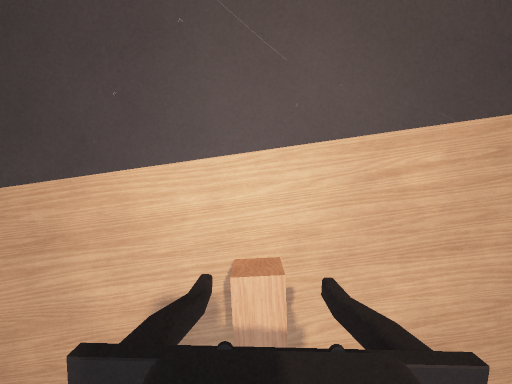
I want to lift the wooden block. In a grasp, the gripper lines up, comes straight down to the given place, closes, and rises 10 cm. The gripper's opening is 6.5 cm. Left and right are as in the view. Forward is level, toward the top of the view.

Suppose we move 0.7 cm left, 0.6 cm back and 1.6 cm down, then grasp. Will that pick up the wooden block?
No.

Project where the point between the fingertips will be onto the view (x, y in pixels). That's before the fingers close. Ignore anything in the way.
[255, 280]

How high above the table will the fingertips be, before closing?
3.3 cm

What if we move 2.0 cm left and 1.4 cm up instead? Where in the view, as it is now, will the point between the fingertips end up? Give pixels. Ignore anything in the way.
[230, 301]

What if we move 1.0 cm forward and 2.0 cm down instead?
[265, 255]
